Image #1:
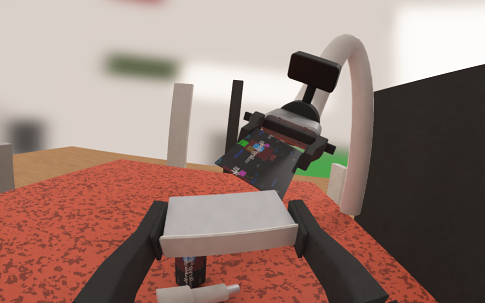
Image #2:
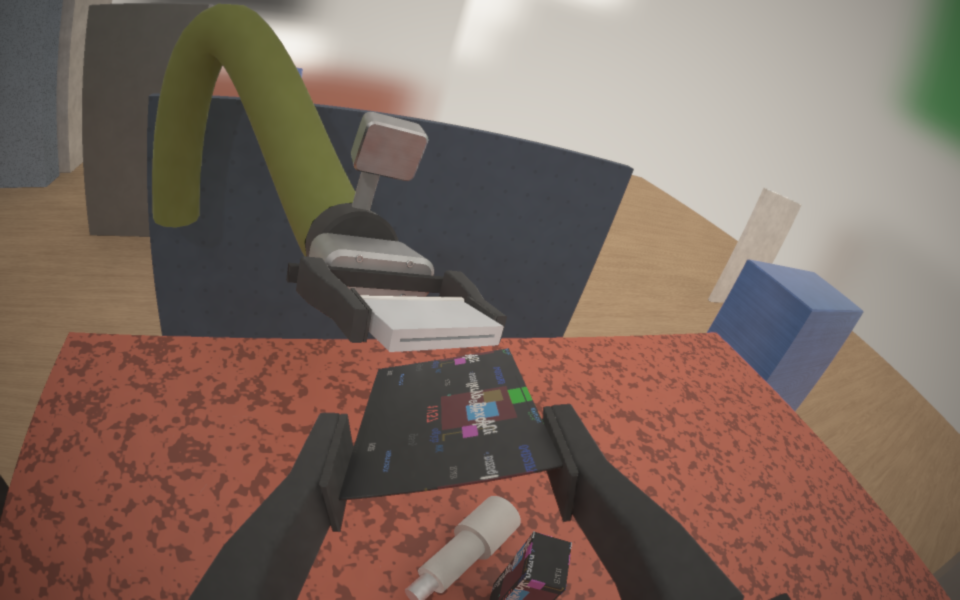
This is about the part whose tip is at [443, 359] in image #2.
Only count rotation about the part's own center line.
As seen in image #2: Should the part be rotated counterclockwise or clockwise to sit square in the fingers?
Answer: clockwise
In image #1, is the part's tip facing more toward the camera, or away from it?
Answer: toward
